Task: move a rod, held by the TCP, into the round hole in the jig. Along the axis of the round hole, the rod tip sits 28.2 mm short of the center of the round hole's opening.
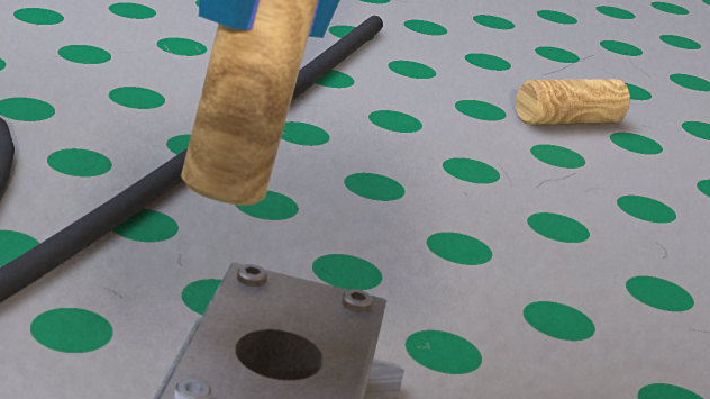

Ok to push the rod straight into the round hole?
No. Tilt the rod's rear end 6° to the left and 12° nearer to the camera, pivoting on its tip. Move the rod 14.5 mm to the right and 4.0 mm nearer to the camera. Then guide it straight in.
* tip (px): (221, 192)
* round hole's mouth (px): (279, 354)
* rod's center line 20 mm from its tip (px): (250, 78)
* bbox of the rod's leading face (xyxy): [187, 180, 256, 205]
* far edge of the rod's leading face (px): (223, 183)
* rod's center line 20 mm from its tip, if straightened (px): (236, 82)
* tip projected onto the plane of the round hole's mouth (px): (202, 329)
